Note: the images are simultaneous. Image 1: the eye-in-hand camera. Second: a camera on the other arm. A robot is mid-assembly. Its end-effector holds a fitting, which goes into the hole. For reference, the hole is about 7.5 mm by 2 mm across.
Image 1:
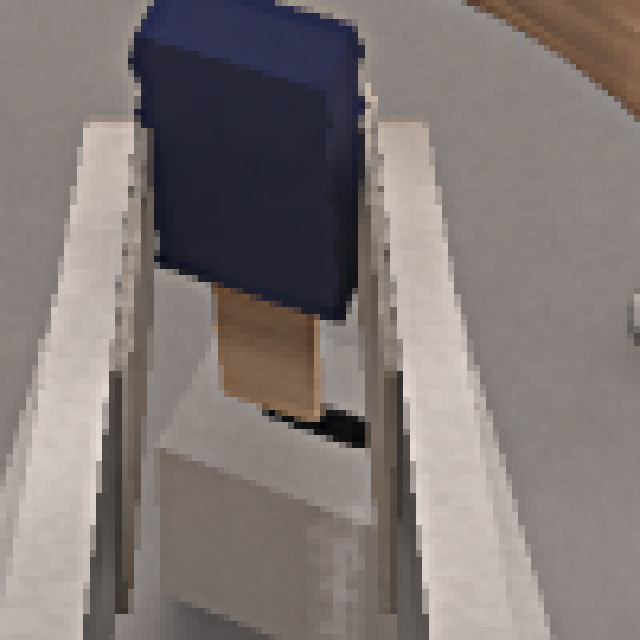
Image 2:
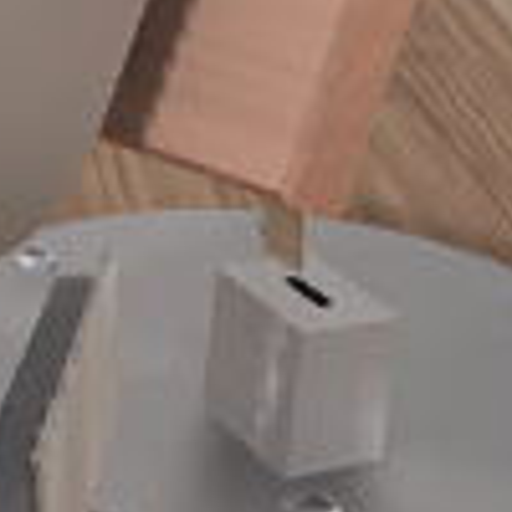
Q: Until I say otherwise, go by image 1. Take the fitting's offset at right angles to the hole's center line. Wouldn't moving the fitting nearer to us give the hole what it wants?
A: No
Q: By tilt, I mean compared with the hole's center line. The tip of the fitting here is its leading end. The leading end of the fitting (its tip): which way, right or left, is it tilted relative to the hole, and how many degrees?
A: Right, 3°
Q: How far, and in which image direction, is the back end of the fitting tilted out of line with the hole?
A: 3° to the left
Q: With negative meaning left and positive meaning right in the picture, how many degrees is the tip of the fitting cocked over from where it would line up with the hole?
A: 3°
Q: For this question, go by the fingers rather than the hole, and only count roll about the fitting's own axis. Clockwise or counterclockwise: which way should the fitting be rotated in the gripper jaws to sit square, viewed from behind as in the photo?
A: Counterclockwise
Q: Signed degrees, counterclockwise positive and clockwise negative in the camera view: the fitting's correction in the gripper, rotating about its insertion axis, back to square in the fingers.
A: 22°
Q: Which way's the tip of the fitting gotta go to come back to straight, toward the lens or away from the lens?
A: Toward
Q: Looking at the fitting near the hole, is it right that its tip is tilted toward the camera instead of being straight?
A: No
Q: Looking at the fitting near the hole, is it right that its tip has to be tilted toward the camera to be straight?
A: Yes
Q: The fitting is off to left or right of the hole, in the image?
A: Left
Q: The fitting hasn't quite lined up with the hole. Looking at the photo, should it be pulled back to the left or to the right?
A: It should be pulled back to the right.
